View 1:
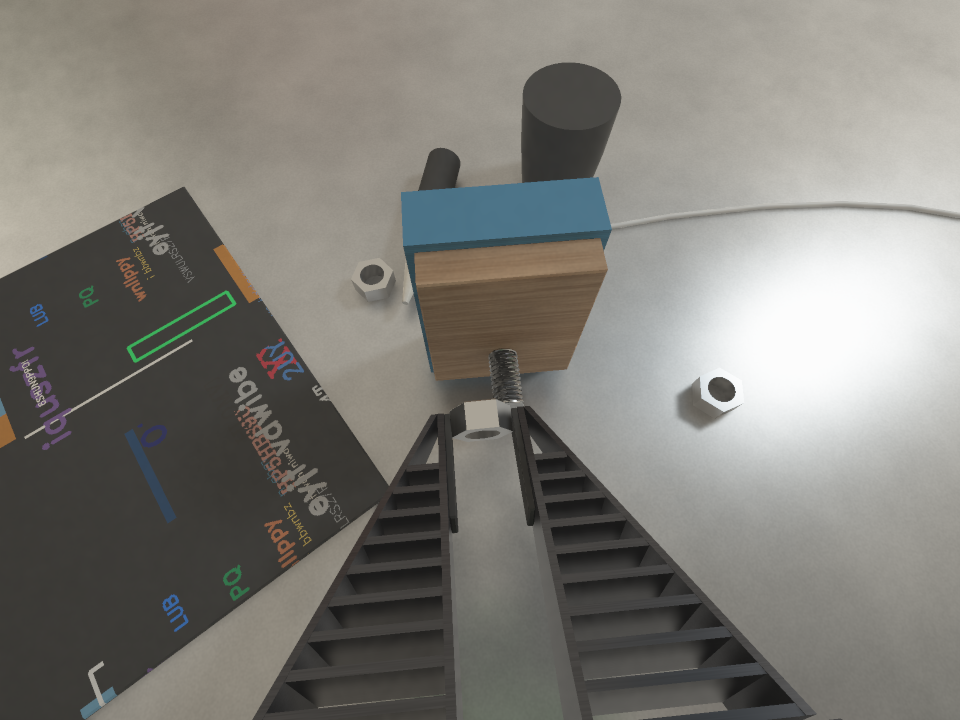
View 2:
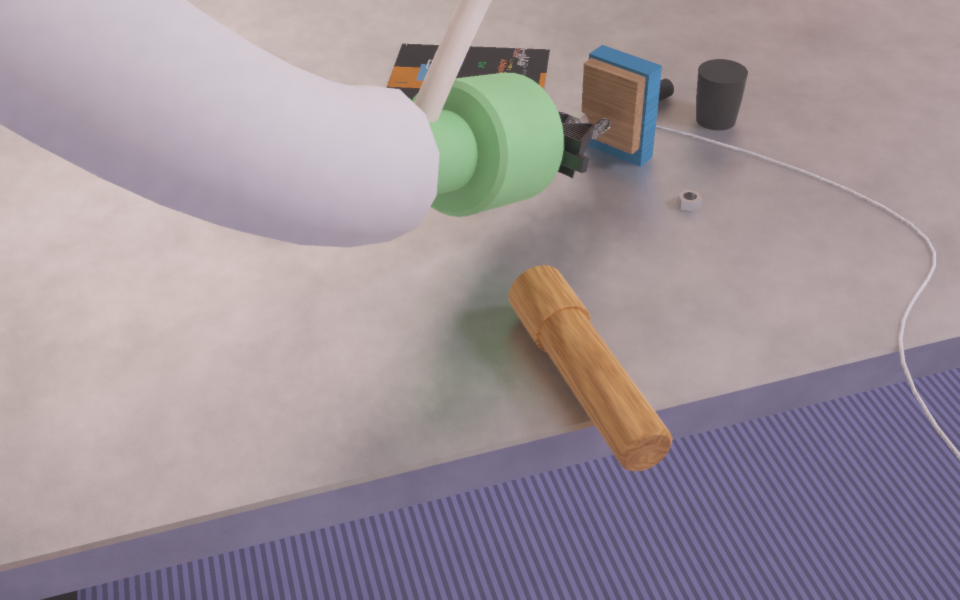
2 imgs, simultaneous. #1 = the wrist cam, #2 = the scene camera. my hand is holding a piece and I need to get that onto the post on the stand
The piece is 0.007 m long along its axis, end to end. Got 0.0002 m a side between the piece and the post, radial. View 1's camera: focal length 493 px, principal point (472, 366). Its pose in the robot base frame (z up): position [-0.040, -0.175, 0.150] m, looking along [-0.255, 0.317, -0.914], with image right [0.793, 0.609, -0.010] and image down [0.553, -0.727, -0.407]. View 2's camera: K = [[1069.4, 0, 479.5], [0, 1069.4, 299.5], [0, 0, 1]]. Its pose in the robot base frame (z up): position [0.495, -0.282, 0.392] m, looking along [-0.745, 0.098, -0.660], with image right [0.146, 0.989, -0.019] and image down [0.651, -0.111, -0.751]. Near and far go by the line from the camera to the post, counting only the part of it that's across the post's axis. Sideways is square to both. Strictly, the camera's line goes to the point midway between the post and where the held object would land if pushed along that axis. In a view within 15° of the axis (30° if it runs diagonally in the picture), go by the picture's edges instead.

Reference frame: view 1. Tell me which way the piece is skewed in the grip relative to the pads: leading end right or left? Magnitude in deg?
Left, 1°
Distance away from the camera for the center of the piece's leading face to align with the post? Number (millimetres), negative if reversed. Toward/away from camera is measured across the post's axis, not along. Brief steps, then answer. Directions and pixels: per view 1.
View 1: leading end at (479, 407), post at (509, 407)
View 2: leading end at (580, 120), post at (592, 133)
Let g be the gap along the axis, d the offset away from view 1's camera, and s the offset to the right in view 1
s ≈ -7.4 mm
In view 1 it looks -0.9 mm out along the axis: 0.95 g + 0.32 d + 0.01 s = -0.9
In view 2 it looks -11.1 mm across the axis (down is positive): 0.7 d + 0.72 s = -11.1
Solving: g = 1.9 mm, d = -8.2 mm
So: 8.2
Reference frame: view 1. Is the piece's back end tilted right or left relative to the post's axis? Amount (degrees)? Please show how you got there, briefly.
Leading end at (479, 407)
10 mm back along its center line: (484, 448)
If it were straight, that would be at (483, 447)
The difference has a component of 0.4 px right
At about 4.26 px/mm, that's 0.4 / 4.26 = 0.1 mm
Its back end leans asin(0.1 / 10) = 1° that way, so its leading end points left
So: Right, 1°
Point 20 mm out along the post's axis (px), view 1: (519, 485)
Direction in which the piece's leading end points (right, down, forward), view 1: [-0.10, -0.93, 0.35]
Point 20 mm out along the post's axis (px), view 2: (573, 147)
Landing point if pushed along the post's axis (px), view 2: (582, 118)
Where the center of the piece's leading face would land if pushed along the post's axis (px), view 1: (478, 399)
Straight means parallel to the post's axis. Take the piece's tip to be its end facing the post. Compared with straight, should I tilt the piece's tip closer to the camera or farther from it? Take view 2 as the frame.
Farther from the camera.
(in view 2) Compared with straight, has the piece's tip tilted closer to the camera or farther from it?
Closer to the camera.
